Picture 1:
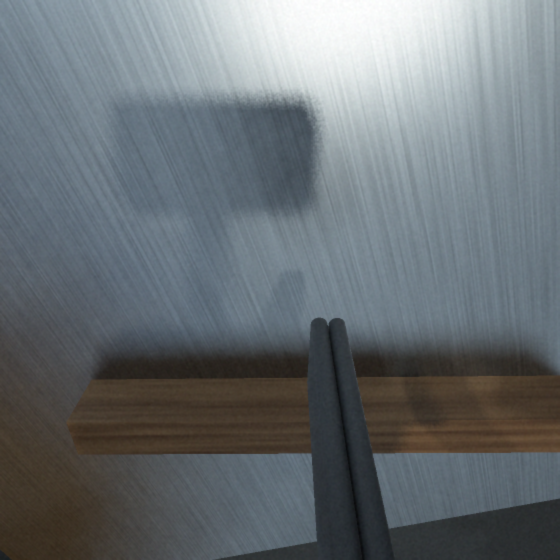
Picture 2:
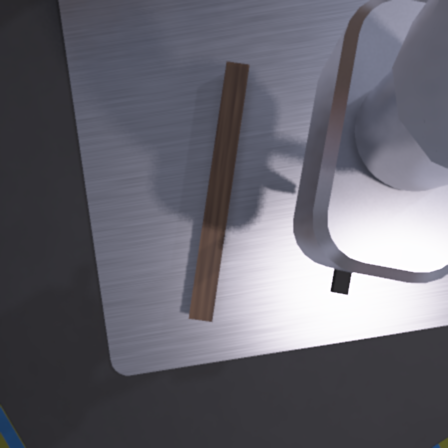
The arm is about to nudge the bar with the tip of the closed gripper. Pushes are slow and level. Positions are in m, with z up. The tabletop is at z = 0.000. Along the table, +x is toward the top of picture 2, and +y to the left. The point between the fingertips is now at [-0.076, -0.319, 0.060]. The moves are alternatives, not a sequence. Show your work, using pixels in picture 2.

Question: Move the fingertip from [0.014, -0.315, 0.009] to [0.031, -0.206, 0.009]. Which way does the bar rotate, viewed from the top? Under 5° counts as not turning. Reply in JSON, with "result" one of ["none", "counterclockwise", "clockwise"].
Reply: Center of mass: [219, 191]
Path: [298, 94] to [172, 74]
Looking along the push, its line passes 0.095 m right of the center of mass.
Pushing on the right turns it counterclockwise.
Answer: {"result": "counterclockwise"}

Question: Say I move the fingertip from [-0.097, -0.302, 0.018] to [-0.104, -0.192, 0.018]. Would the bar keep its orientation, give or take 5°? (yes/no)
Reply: Center of mass: [219, 191]
Path: [285, 221] to [154, 229]
Looking along the push, its line passes 0.029 m left of the center of mass.
Pushing on the left turns it clockwise.
Answer: no

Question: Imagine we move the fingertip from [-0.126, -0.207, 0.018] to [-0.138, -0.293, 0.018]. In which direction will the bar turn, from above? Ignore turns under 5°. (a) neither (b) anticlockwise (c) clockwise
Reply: Center of mass: [219, 191]
Path: [172, 255] to [274, 270]
Looking along the push, its line passes 0.059 m right of the center of mass.
Pushing on the right turns it counterclockwise.
Answer: b

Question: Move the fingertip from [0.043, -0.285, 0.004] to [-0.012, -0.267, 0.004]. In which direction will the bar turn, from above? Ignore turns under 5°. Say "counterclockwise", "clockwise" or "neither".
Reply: Center of mass: [219, 191]
Path: [263, 62] to [242, 124]
The line of the push goes through the center of mass.
That leaves almost no lever to turn it.
Answer: neither
